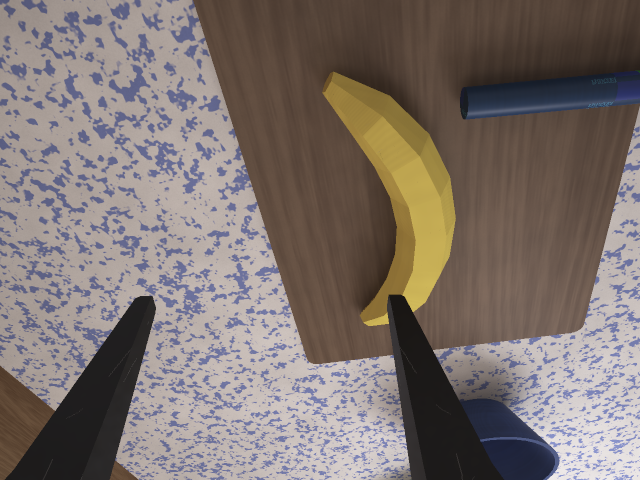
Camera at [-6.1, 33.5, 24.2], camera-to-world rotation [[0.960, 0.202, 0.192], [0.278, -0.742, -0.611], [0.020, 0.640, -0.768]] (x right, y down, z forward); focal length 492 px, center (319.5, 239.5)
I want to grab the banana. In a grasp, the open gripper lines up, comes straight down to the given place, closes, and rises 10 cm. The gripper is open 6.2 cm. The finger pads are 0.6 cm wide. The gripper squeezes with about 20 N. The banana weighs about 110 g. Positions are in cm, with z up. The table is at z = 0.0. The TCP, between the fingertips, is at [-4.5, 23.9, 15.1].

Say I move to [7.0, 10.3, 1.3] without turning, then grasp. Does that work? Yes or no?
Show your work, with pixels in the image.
Open fingertips: [357, 314] and [446, 313]
Their height above the table: 1.3 cm
Way in: clear.
The fingers overlap it by 0.9 cm from their tips.
They meet a corner or a slope.
That's too steep for friction to hold.
Answer: No
